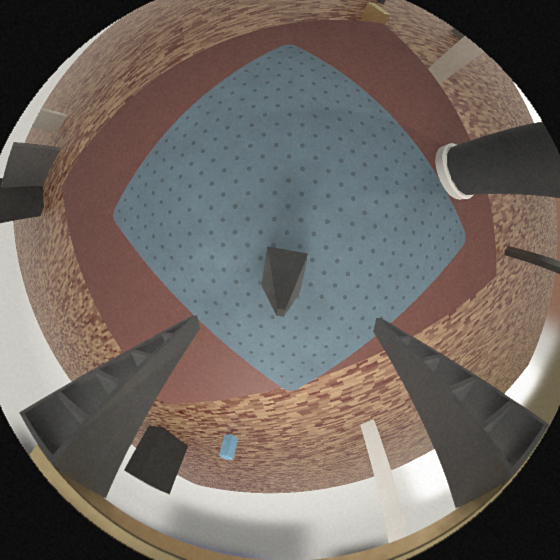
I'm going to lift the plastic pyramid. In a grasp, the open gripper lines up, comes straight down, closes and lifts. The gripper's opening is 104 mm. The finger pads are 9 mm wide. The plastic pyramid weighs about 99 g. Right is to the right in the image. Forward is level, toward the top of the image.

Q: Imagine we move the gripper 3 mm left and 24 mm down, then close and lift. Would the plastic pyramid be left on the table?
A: No.
